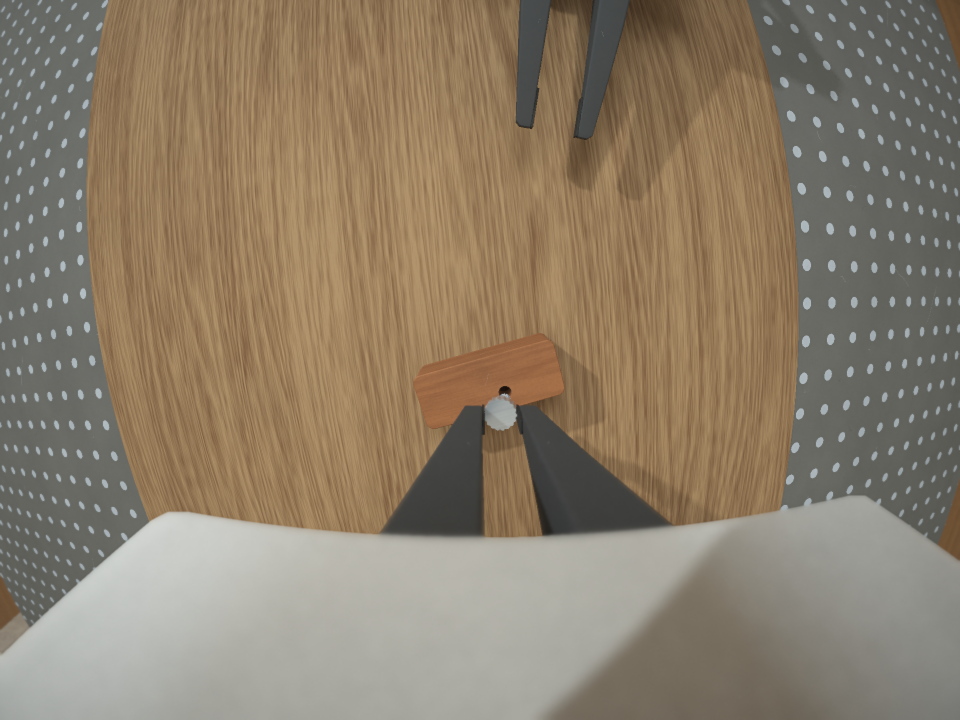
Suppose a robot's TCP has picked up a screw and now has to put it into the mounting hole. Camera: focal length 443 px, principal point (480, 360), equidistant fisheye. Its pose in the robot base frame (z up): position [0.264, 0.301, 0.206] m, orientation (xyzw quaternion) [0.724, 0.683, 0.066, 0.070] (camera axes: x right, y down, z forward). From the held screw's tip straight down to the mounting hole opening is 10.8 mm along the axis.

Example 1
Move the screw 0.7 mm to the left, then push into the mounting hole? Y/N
No. That move goes the wrong way. Tilt the screw's back end 7° to the right and 2° away from the viewer, pivoting on its tip. Move the screw 0.7 mm to the right. Then push it straight in.
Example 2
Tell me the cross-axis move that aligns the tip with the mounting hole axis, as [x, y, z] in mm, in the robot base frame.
[0.0, 0.7, 0.0]
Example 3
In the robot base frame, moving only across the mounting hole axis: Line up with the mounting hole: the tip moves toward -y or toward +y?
+y
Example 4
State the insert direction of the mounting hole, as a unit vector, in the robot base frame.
[0.00, 0.00, -1.00]
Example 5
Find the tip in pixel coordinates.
(504, 399)
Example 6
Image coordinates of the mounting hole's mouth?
(505, 392)
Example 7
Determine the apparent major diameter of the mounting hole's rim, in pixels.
13
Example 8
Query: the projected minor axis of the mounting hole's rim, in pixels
12
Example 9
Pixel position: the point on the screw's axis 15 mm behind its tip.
(501, 410)
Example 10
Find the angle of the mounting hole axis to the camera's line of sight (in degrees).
16
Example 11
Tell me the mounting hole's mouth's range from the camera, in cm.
19.0 cm
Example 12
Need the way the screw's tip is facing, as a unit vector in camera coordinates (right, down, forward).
[0.13, -0.18, 0.98]
